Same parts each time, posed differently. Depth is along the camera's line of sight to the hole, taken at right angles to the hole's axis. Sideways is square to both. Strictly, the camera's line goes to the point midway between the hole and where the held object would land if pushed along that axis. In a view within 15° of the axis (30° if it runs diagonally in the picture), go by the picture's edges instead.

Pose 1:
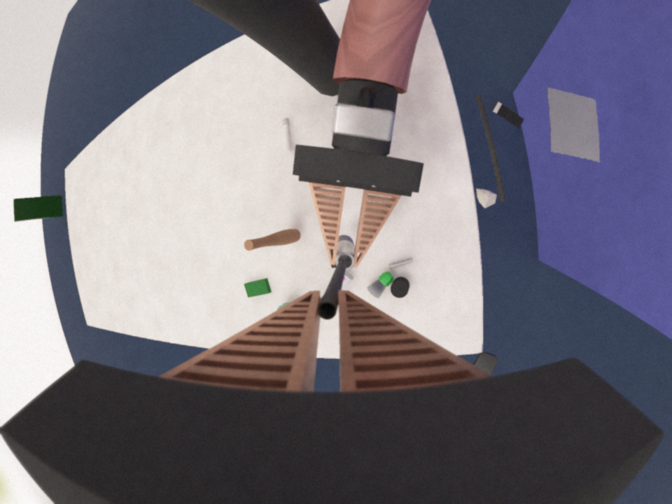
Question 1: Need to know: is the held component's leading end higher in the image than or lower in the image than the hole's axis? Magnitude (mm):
Higher, 1.4 mm
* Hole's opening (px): [345, 261]
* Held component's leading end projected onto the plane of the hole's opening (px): [342, 260]
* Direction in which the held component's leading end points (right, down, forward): [0.06, -0.09, 0.99]

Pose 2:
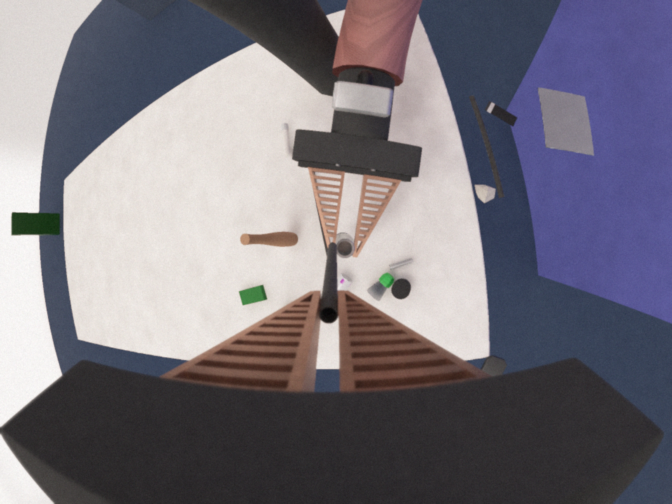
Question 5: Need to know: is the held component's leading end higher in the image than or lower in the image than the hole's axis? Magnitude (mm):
Higher, 2.1 mm
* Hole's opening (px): [344, 248]
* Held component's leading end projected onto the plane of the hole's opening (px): [332, 246]
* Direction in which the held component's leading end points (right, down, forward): [0.00, -0.20, 0.98]

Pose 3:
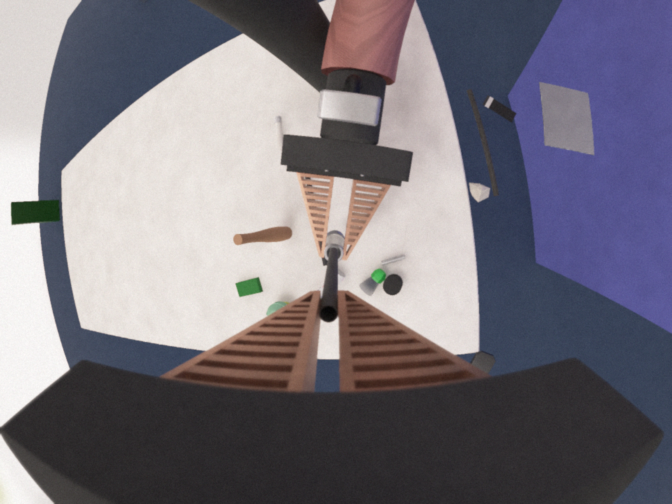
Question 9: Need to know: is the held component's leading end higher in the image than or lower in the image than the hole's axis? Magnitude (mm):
Higher, 2.6 mm
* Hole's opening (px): [333, 253]
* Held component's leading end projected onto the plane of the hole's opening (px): [333, 250]
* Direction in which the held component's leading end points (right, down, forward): [0.01, -0.17, 0.99]

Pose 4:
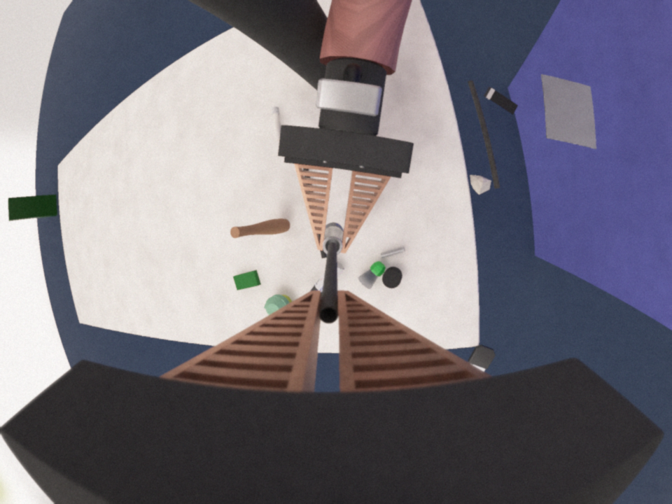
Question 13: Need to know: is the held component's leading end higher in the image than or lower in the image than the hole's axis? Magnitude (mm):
0.0 mm
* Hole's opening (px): [332, 246]
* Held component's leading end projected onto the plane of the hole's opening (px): [332, 246]
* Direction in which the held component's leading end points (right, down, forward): [0.00, -0.20, 0.98]

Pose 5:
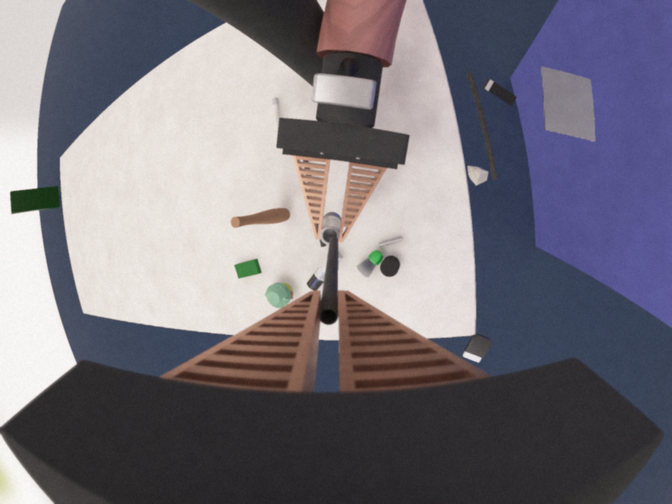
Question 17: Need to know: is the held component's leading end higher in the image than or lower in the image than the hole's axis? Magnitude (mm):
Lower, 2.5 mm
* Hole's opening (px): [329, 235]
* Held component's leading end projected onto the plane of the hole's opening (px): [334, 238]
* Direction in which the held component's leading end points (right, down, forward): [0.01, -0.25, 0.97]

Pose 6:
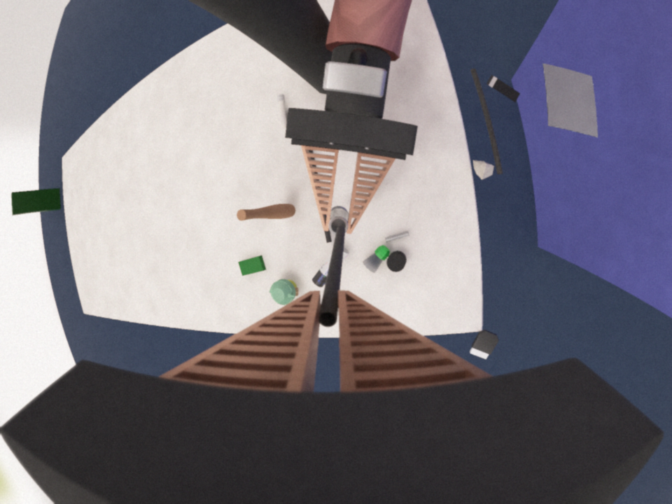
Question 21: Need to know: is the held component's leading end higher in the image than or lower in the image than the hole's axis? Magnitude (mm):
Lower, 2.1 mm
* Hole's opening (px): [338, 226]
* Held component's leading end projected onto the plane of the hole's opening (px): [340, 228]
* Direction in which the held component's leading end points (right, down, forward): [0.05, -0.32, 0.95]

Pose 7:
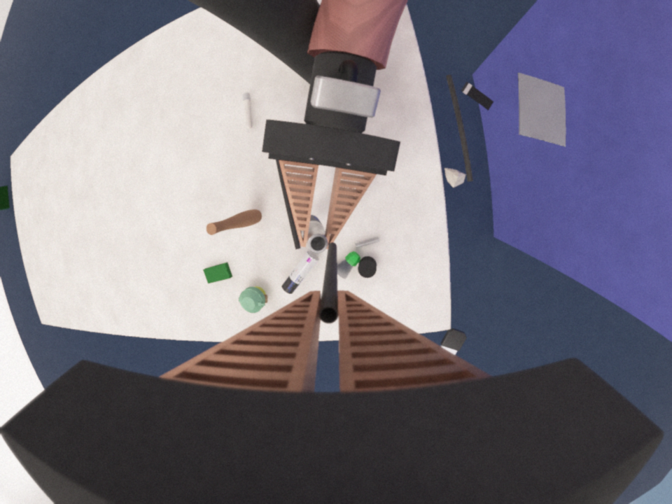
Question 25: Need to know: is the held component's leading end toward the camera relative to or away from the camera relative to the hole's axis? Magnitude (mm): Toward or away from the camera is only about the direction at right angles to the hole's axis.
Away, 8.2 mm
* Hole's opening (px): [317, 243]
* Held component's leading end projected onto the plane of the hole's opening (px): [332, 245]
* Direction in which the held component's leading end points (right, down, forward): [0.00, -0.20, 0.98]
